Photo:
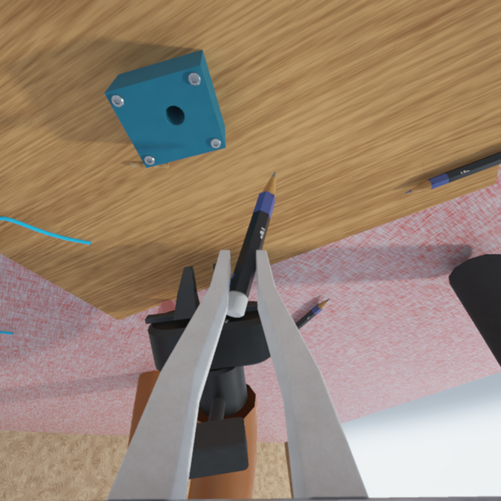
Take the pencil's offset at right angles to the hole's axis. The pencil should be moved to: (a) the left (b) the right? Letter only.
a
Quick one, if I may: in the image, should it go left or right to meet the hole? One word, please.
left
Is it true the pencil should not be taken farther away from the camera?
Yes
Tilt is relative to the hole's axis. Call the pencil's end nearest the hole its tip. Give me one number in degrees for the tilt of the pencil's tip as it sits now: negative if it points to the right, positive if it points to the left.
-19°
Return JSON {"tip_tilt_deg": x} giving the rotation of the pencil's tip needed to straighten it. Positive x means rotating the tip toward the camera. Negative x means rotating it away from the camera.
{"tip_tilt_deg": -13}
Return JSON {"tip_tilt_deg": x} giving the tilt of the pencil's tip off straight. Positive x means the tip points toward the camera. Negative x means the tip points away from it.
{"tip_tilt_deg": 13}
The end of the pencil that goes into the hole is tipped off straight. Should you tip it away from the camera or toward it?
away
